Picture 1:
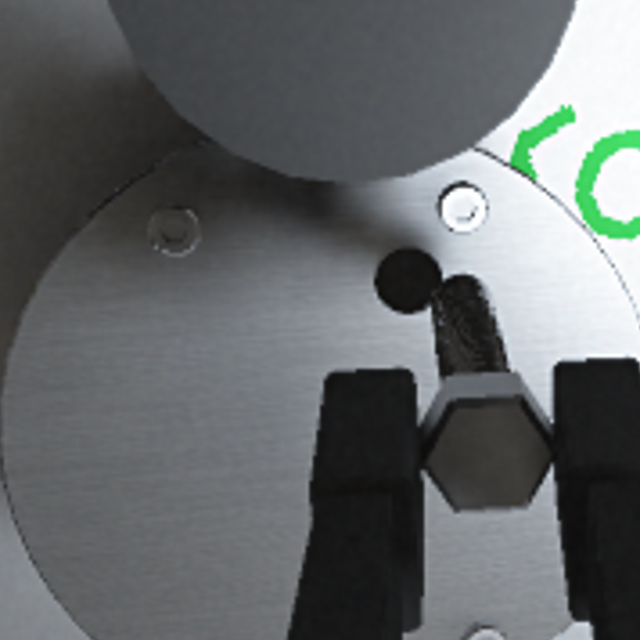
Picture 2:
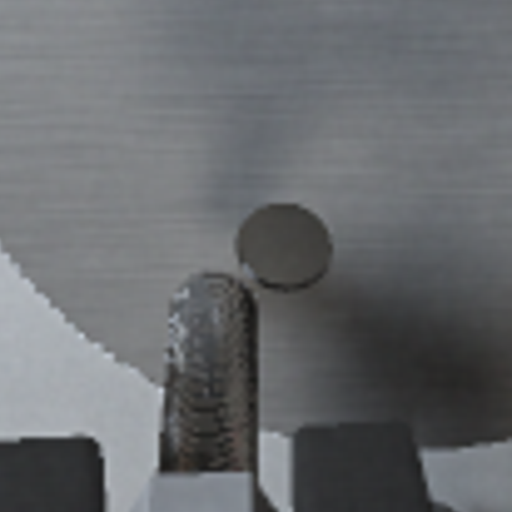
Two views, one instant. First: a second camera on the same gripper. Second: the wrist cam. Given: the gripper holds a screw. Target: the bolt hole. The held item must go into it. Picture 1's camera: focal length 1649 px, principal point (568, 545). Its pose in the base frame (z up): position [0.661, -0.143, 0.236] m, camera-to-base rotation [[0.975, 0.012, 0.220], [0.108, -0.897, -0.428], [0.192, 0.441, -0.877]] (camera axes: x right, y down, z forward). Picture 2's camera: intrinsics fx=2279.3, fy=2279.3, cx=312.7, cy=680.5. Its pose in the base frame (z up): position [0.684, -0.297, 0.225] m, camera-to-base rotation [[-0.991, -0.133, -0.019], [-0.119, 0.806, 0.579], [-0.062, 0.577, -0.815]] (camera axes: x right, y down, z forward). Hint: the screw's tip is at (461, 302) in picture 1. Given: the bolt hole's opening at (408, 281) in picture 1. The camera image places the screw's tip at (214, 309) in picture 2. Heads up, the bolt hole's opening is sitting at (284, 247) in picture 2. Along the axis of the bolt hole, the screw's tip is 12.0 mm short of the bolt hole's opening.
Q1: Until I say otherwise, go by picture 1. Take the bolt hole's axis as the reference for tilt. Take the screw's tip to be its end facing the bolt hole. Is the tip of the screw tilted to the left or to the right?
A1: The tip is tilted to the right.
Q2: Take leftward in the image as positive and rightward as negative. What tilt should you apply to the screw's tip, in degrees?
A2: 4°
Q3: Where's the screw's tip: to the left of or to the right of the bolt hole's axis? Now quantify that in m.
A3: right, 0.0053 m
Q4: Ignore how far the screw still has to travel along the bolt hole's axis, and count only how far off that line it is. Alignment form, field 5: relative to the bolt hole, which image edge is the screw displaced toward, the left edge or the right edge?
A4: Right edge
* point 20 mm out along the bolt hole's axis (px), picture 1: (426, 331)
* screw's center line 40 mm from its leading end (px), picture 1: (484, 429)
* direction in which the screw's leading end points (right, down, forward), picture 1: [-0.11, -0.45, 0.88]
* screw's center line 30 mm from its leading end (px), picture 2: (207, 477)
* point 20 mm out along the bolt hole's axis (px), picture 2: (267, 345)
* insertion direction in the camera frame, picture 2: [0.06, -0.58, 0.81]
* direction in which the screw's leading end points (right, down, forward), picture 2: [-0.02, -0.57, 0.82]
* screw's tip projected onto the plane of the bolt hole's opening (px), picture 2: (227, 252)
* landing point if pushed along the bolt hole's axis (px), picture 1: (449, 274)
